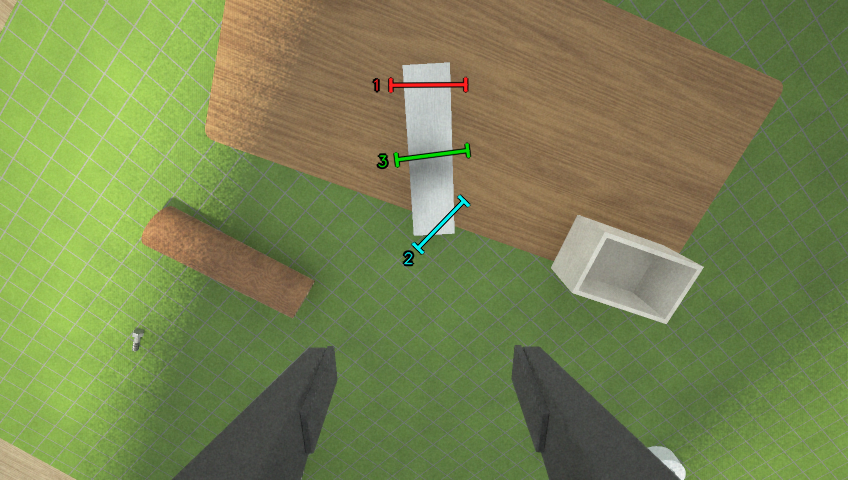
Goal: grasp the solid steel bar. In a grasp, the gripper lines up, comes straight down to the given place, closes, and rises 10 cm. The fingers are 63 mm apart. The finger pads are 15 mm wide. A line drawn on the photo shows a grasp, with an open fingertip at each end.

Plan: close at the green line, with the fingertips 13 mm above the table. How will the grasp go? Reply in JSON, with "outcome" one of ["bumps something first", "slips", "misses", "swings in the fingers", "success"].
{"outcome": "success"}
